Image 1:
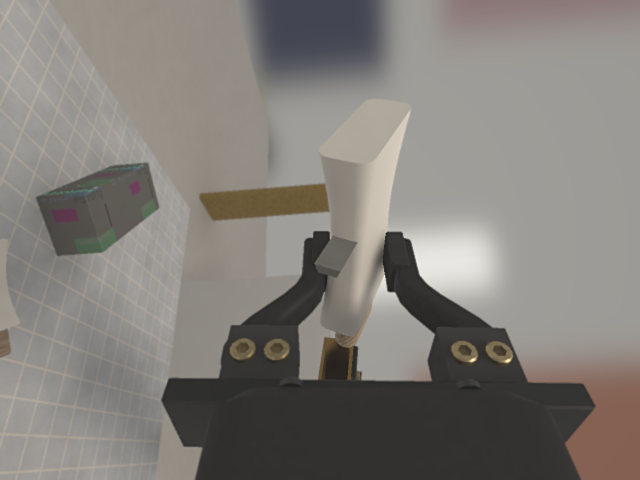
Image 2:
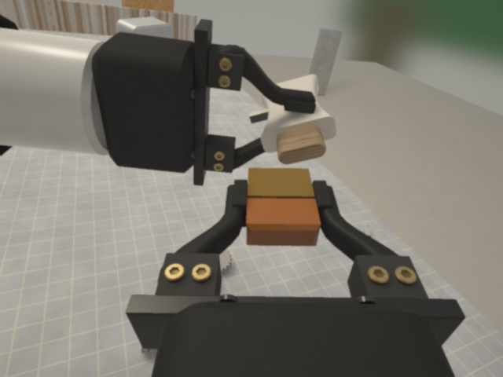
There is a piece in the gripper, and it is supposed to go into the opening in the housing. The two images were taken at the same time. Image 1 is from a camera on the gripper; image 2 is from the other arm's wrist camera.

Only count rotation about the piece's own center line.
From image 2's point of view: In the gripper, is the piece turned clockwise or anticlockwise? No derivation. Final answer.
anticlockwise
